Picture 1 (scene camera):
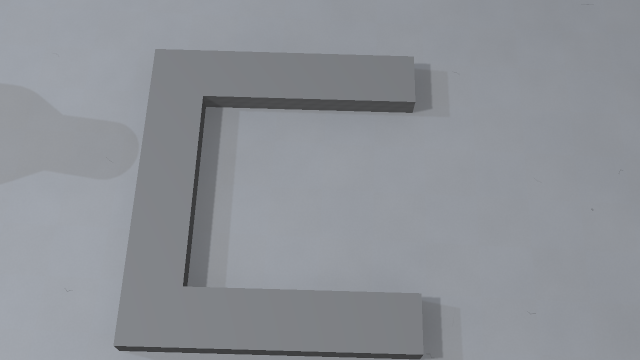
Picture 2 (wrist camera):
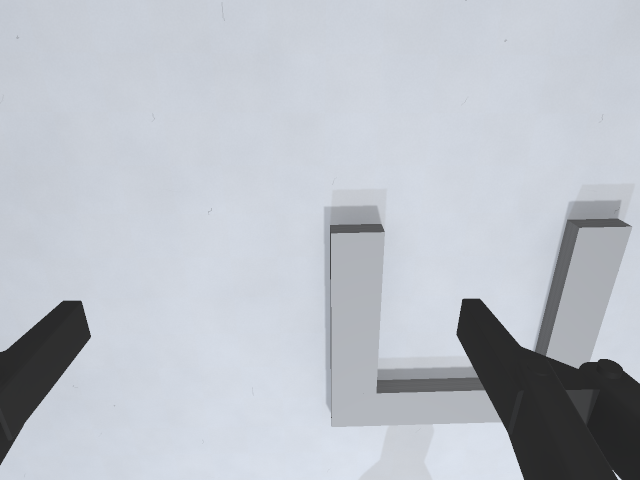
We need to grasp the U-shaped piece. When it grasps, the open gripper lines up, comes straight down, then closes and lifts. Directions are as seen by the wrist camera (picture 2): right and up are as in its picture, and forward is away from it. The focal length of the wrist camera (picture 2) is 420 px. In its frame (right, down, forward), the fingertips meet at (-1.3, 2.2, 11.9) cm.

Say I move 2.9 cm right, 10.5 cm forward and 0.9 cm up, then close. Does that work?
Yes

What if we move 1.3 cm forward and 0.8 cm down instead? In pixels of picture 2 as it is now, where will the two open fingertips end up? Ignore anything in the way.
(109, 336) and (444, 334)

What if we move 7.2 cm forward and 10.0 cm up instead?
(175, 69) and (406, 70)
